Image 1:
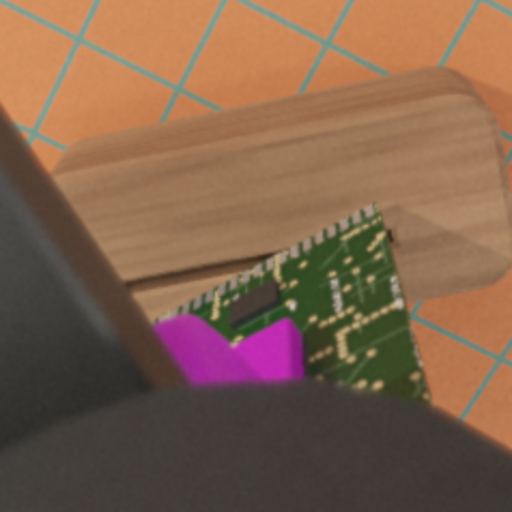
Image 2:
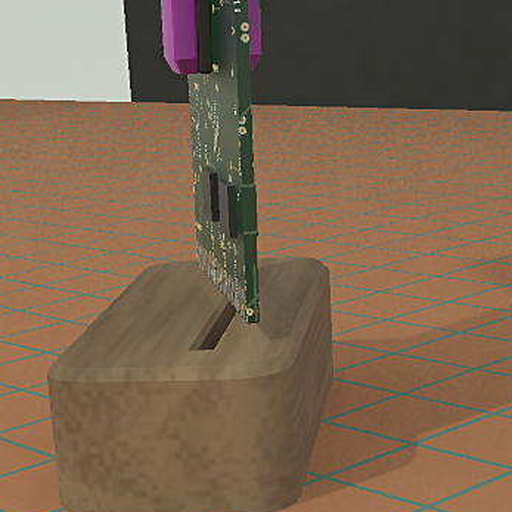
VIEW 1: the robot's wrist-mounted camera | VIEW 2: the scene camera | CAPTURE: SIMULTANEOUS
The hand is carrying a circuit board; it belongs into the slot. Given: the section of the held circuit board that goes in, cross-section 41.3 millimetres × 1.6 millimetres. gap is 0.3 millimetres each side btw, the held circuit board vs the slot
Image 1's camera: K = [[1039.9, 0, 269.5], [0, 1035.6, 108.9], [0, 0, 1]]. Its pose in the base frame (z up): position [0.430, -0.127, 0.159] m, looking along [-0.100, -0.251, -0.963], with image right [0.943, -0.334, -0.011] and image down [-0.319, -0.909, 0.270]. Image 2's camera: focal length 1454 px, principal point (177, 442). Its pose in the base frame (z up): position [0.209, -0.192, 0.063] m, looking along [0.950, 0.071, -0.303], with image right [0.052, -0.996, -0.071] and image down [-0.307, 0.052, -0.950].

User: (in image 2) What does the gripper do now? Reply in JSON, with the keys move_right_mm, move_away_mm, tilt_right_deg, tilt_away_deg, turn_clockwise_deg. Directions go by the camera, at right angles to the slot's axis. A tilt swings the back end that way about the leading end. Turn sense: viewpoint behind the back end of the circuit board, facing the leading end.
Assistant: {"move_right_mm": 0.0, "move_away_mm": 0.0, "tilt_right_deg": -1, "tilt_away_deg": 0, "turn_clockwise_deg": 18}
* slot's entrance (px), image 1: (252, 265)
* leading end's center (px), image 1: (252, 272)
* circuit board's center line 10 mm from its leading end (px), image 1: (251, 304)
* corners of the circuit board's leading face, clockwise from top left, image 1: (129, 332), (374, 201), (380, 210), (135, 340)
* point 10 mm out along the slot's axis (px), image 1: (251, 295)
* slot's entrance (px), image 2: (226, 310)
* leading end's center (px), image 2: (225, 291)
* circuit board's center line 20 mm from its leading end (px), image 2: (219, 143)
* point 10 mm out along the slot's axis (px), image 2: (222, 238)
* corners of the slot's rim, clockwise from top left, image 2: (239, 279), (253, 279), (211, 348), (194, 348)
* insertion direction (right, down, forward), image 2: [0.07, 0.95, 0.30]
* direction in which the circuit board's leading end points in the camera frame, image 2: [0.05, 0.95, 0.30]
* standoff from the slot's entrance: 2.7 mm
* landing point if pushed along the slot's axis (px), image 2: (226, 310)
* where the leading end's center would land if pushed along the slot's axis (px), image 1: (253, 265)
